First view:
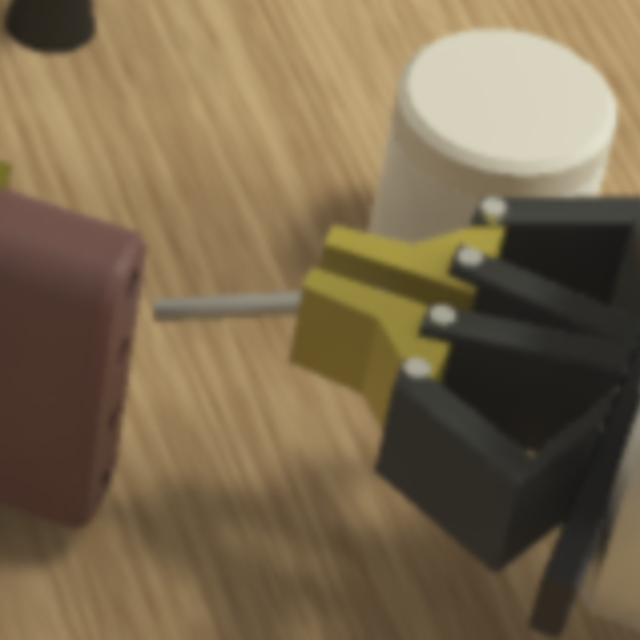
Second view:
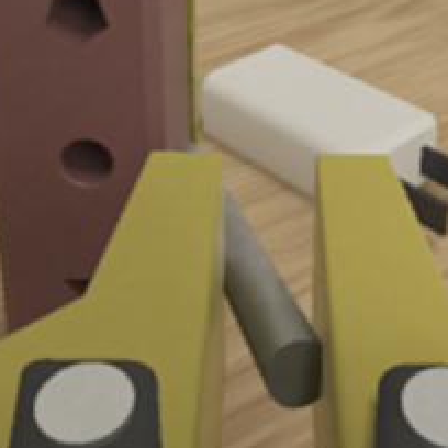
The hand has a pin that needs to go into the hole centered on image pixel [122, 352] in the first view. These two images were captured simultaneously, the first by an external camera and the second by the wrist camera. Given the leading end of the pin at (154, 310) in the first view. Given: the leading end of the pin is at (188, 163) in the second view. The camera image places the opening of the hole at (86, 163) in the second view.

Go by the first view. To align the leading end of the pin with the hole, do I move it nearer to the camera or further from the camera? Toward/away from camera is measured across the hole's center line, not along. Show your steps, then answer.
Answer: The first view: tip at (154, 310), hole at (122, 352)
The second view: tip at (188, 163), hole at (86, 163)
Let g be the gap along the axis, d the offset away from the first view's camera, and s the offset downward in the first view
s ≈ -9.4 mm
In the first view it looks 3.1 mm out along the axis: 0.98 g + 0.19 d = 3.1
In the second view it looks 10.6 mm across the axis (right is positive): 0.9 d - 0.44 s = 10.6
Solving: g = 1.8 mm, d = 7.2 mm
=> nearer

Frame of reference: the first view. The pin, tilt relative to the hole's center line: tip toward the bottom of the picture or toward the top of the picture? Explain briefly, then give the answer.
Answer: Tip at (154, 310)
20 mm back along its center line: (258, 305)
If it were straight, that would be at (253, 344)
The difference has a component of 38.4 px toward the top of the picture
At about 5.3 px/mm, that's 38.4 / 5.3 = 7.2 mm
Its back end leans asin(7.2 / 20) = 21° that way, so its tip points toward the bottom of the picture
=> down

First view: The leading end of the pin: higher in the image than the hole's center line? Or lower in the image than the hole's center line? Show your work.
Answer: Tip at (154, 310), hole at (122, 352)
Gap along the axis ≈ 1.8 mm
Pushed straight in, it lands at (145, 307)
Its miss has a component of 49.2 px toward the top of the picture
Scale that way ≈ 5.27 px/mm
Offset = 49.2 / 5.27 = 9.3 mm
=> higher
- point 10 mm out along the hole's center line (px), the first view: (172, 369)
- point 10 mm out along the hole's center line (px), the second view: (67, 218)
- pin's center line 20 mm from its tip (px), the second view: (224, 231)
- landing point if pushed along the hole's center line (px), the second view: (189, 153)
